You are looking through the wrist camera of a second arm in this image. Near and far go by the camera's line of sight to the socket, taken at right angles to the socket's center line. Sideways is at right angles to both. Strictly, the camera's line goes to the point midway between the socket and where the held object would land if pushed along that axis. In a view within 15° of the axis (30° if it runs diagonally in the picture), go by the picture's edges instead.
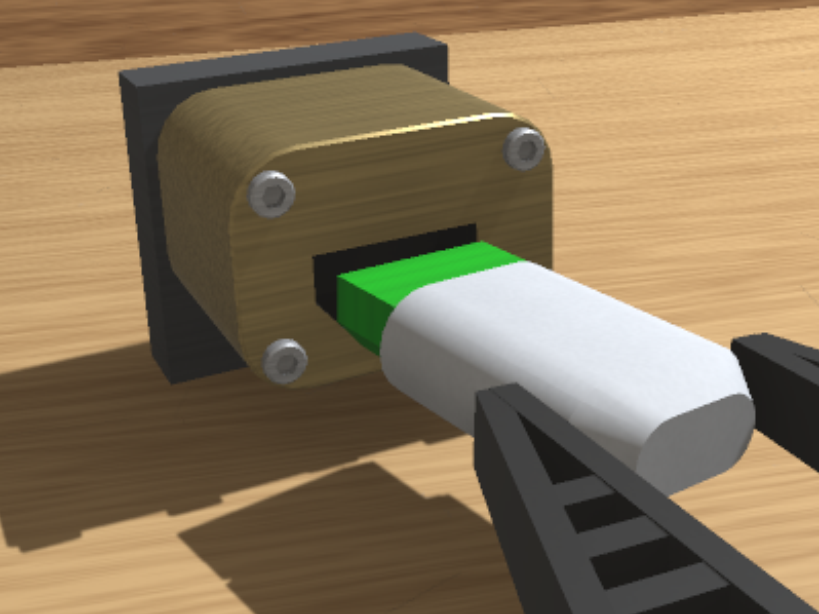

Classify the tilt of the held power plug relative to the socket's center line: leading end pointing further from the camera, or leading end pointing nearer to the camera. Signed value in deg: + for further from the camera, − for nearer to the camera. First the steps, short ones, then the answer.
Leading end at (411, 294)
50 mm back along its center line: (696, 445)
If it were straight, that would be at (626, 467)
The difference has a component of 47.7 px further from the camera
At about 7.07 px/mm, that's 47.7 / 7.07 = 6.7 mm
Its back end leans asin(6.7 / 50) = 8° that way, so its leading end points nearer to the camera
=> -8
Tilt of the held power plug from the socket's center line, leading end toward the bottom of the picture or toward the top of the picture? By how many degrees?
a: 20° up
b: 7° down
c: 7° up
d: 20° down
b
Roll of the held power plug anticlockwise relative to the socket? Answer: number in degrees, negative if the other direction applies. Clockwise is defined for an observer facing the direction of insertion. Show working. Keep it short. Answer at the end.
Across its leading end, its midline runs from (410, 330) to (411, 257)
Matched to the socket, that would run from (412, 329) to (409, 257)
So it's rolled about 3° clockwise
=> -3
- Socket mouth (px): (398, 277)
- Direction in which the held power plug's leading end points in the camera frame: [-0.59, -0.26, 0.77]
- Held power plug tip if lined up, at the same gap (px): (411, 287)
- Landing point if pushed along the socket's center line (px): (398, 284)
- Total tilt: 11°
